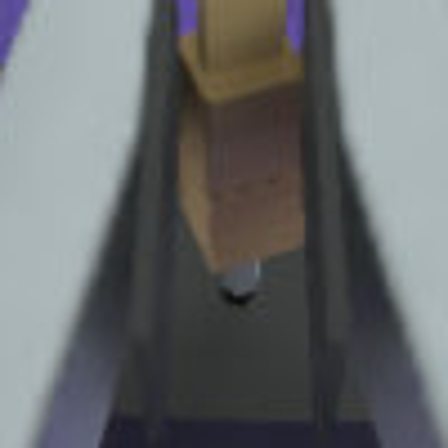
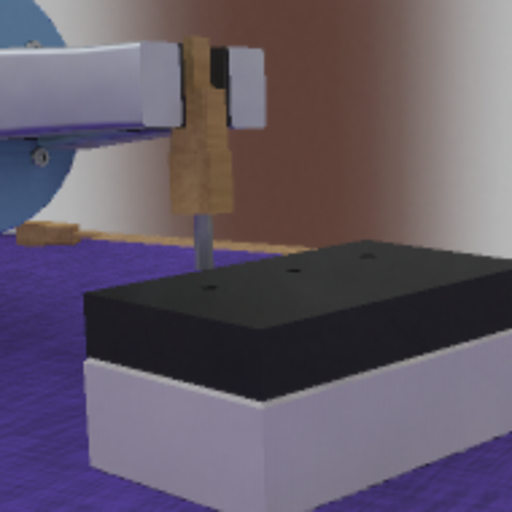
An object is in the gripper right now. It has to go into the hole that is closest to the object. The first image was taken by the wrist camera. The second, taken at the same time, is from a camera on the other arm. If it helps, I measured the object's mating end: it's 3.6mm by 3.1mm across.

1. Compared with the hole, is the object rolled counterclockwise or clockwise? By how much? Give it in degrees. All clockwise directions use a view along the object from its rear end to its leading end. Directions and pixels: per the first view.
Unclear from this view: somewhere between 0 deg and 39 deg counterclockwise. I'd look again from closer, or from another side.
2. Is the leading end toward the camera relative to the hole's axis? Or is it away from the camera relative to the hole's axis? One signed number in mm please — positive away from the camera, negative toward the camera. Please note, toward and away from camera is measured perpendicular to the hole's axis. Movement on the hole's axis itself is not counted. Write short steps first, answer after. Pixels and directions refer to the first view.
The first view: leading end at (240, 282), hole at (236, 292)
The second view: leading end at (204, 268), hole at (210, 287)
Let g be the gap along the axis, d the offset away from the first view's camera, and s the offset to the right in the first view
s ≈ 0.3 mm
In the first view it looks 1.2 mm out along the axis: 0.58 g + 0.82 d = 1.2
In the second view it looks 3.8 mm out along the axis: 0.98 g - 0.16 d - 0.11 s = 3.8
Solving: g = 3.7 mm, d = -1.2 mm
=> -1.2
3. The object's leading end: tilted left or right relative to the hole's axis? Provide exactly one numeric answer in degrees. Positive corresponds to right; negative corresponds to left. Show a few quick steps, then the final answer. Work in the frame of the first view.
Leading end at (240, 282)
30 mm back along its center line: (241, 94)
If it were straight, that would be at (265, 75)
The difference has a component of 21.6 px left
At about 11.96 px/mm, that's 21.6 / 11.96 = 1.8 mm
Its rear end leans asin(1.8 / 30) = 3° that way, so its leading end points right
=> 3
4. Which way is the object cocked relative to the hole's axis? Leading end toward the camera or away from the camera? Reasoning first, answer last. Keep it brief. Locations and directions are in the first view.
If it were straight, the object would be seen about 36° from end-on
It's seen about 31° from end-on
Its rear end leans 36 - 31 = 5° toward the camera, so its leading end points away from the camera
=> away
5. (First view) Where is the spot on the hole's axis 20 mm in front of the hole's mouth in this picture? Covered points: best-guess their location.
(251, 171)
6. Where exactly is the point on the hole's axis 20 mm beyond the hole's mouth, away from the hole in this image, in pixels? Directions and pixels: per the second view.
(206, 186)
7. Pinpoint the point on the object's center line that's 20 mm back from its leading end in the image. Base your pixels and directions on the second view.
(200, 165)
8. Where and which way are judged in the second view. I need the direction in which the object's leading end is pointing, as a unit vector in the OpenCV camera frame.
[0.02, 0.99, 0.16]
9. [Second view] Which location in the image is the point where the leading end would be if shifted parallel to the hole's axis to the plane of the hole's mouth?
(205, 287)
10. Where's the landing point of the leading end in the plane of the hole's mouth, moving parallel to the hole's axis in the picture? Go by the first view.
(238, 302)
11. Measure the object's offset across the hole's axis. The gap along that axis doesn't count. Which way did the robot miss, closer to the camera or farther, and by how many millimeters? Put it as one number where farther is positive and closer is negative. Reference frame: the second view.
+0.8 mm
